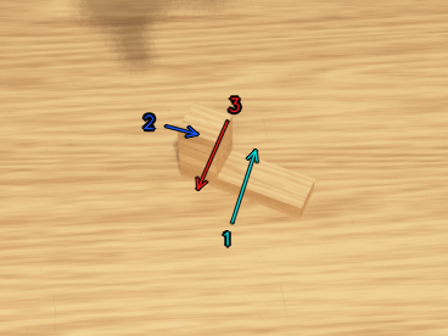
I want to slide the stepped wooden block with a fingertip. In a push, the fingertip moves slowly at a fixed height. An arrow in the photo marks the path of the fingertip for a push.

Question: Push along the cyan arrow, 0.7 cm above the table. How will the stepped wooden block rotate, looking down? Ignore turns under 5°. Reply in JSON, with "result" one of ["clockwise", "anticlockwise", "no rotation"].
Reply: {"result": "anticlockwise"}

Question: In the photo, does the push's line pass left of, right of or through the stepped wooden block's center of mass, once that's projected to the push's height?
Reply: Right of it

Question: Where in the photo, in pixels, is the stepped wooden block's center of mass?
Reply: (227, 159)

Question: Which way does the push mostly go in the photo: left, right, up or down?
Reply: up

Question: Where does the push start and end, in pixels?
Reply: From (232, 222) to (255, 150)
